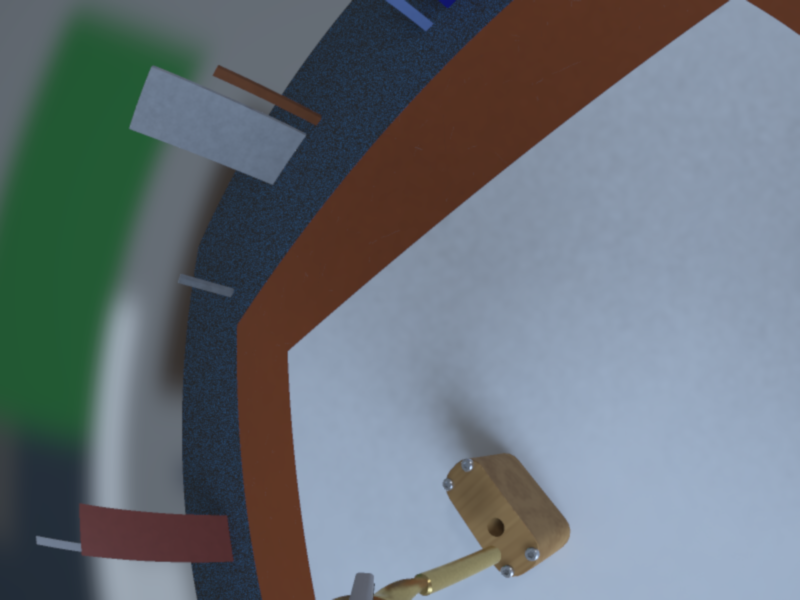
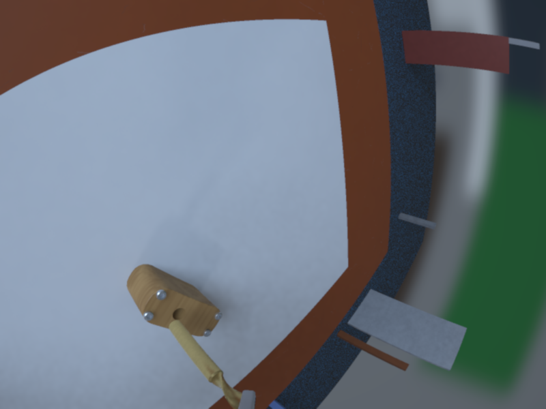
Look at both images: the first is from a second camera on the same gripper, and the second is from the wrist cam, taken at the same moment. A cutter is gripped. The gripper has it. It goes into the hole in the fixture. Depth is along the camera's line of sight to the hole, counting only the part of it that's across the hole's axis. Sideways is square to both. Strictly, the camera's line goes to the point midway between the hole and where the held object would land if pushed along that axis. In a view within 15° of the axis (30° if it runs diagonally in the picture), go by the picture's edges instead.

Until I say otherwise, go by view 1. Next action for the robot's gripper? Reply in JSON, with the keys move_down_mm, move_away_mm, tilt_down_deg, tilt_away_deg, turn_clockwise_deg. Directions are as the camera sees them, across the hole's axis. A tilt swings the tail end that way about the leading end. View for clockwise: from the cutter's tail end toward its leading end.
{"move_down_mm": -11.3, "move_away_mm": 4.0, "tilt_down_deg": 0, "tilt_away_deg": 2, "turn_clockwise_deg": 0}
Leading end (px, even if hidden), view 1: (493, 554)
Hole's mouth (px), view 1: (495, 527)
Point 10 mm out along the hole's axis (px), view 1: (483, 532)
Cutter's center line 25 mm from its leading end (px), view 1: (456, 571)
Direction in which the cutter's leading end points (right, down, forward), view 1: [0.70, 0.26, 0.66]
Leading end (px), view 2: (174, 325)
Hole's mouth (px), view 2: (179, 314)
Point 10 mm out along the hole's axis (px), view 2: (186, 322)
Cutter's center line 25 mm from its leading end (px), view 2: (195, 352)
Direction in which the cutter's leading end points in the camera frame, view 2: [-0.70, -0.26, 0.66]
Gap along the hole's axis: 14.8 mm
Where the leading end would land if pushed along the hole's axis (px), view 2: (164, 311)
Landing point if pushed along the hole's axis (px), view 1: (511, 545)
